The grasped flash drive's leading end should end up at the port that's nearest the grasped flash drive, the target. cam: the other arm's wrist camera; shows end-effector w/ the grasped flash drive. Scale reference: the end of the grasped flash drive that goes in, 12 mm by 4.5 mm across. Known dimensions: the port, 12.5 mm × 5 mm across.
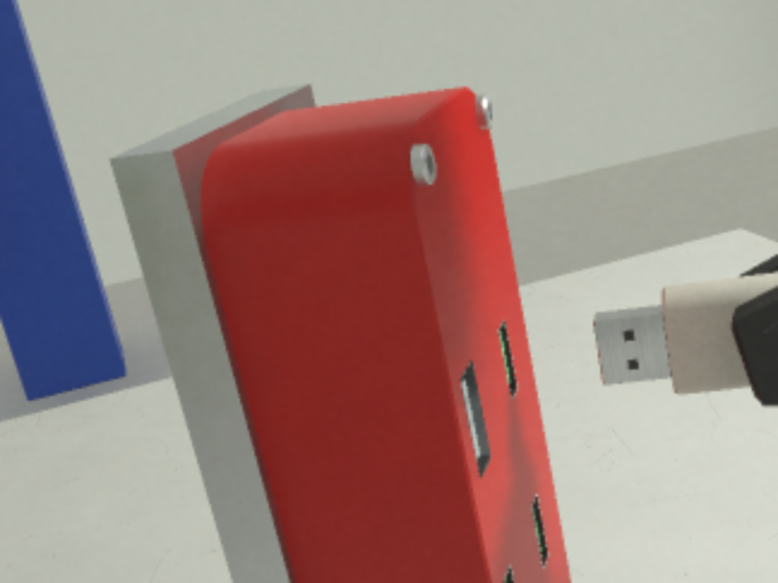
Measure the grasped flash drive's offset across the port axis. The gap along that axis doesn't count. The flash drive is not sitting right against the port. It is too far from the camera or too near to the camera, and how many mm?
Too far from the camera, by 3.4 mm.

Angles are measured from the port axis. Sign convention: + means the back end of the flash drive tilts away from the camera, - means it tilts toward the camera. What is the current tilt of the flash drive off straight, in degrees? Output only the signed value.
+4

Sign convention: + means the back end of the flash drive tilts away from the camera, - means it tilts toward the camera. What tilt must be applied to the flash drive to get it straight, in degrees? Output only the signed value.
-4
